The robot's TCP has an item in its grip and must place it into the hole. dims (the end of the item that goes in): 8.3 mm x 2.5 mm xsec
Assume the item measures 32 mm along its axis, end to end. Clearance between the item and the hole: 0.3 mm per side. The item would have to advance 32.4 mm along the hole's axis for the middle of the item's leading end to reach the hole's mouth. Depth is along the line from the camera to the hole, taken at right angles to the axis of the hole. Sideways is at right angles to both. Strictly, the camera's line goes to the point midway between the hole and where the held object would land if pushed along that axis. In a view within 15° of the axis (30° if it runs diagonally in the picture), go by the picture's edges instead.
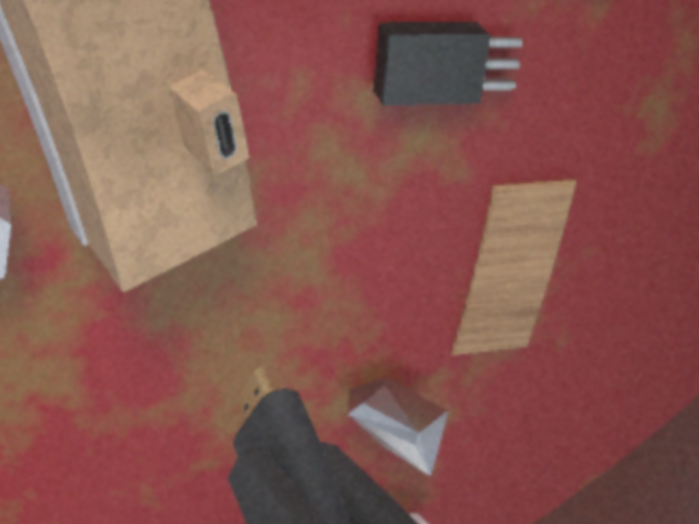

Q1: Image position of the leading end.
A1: (250, 384)

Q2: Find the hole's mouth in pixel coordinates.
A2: (225, 135)

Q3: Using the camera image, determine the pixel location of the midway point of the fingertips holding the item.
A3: (281, 458)

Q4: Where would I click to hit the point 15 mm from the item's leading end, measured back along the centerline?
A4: (281, 460)

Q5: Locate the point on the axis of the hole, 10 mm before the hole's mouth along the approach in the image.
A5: (254, 161)

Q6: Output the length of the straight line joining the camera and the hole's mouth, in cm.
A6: 16.4 cm

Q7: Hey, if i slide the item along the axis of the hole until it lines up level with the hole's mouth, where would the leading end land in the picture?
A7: (167, 272)

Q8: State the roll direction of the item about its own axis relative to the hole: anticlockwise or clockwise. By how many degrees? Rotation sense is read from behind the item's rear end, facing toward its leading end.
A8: clockwise, 32°

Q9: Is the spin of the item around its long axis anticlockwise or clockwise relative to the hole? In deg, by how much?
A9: clockwise, 32°

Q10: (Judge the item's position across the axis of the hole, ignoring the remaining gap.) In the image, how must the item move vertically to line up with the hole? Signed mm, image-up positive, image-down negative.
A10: +25.4 mm

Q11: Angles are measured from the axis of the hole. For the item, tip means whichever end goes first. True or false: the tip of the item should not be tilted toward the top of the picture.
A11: True

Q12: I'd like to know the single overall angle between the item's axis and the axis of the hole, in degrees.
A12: 11°
